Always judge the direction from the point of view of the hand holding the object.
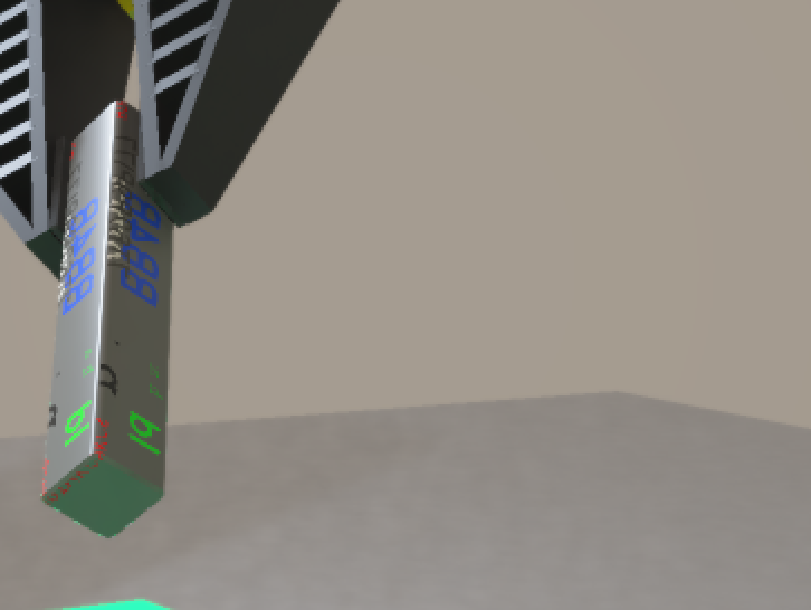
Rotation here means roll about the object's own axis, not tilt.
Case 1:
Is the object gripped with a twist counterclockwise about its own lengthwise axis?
no
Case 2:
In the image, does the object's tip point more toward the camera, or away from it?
toward
